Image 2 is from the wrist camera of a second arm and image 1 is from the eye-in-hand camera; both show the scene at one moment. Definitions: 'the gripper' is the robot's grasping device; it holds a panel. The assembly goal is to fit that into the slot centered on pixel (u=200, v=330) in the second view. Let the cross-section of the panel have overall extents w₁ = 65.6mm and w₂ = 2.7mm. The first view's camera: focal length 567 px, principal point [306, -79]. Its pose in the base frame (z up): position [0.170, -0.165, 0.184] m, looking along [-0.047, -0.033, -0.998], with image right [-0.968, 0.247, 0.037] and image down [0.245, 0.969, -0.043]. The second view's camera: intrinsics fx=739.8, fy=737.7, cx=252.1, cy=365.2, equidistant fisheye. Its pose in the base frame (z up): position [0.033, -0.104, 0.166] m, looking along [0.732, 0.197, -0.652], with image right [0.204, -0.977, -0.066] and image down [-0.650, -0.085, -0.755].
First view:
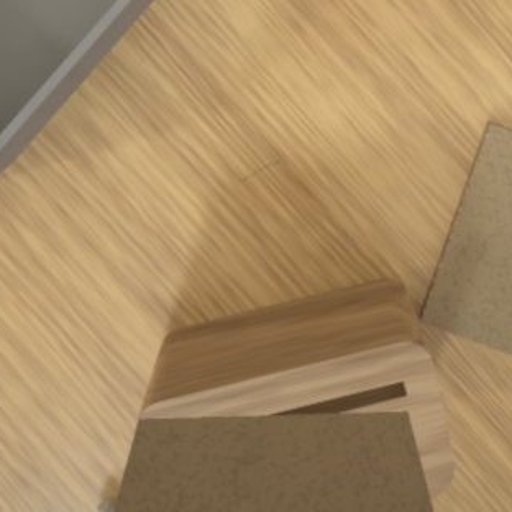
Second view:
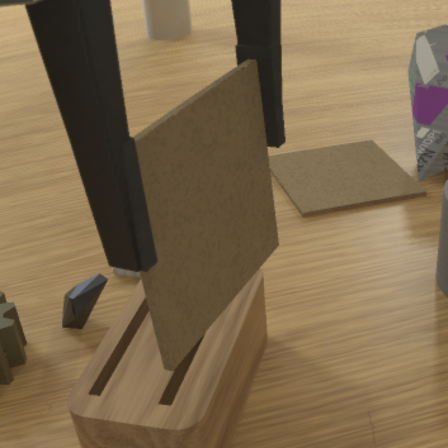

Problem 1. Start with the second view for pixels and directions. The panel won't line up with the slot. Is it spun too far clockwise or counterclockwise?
It's spun 13° too far clockwise.
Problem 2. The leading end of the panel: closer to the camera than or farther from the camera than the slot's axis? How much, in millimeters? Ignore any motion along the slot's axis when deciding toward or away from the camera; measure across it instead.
3 mm closer
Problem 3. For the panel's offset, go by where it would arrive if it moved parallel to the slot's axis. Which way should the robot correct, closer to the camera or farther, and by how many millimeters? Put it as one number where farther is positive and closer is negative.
+3 mm
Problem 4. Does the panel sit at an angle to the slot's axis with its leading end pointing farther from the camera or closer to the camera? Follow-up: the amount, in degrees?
1 degree closer
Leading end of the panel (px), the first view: [274, 419]
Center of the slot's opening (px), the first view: [283, 419]
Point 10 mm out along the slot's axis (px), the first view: [283, 452]
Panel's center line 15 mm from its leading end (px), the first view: [274, 481]
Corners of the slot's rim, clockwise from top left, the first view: [156, 442], [404, 381], [407, 395], [159, 457]
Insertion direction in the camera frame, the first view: [-0.04, 0.04, 1.00]
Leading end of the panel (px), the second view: [227, 301]
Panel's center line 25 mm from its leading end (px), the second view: [214, 227]
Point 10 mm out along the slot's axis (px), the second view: [196, 303]
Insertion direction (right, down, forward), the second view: [0.07, 0.76, 0.65]
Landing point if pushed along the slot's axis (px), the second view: [230, 332]
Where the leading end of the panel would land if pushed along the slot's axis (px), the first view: [275, 382]
